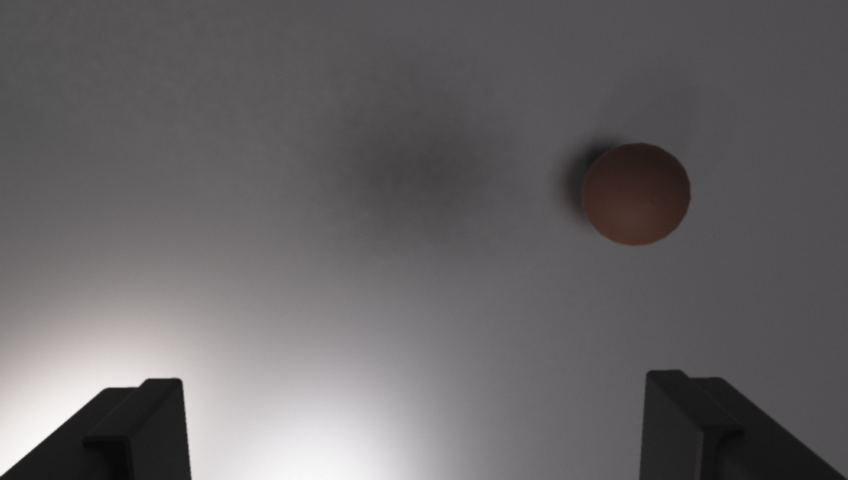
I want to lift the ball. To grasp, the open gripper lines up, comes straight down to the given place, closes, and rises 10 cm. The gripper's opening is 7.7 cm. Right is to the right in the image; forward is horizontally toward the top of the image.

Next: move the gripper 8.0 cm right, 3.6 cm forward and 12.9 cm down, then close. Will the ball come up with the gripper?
Yes

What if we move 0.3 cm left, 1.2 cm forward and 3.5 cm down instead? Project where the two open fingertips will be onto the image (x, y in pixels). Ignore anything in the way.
(231, 317) and (573, 312)

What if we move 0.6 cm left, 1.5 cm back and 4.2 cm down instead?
(232, 411) and (545, 405)

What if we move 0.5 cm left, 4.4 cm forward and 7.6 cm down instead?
(260, 162) and (531, 159)

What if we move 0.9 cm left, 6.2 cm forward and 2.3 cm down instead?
(162, 83) and (569, 79)
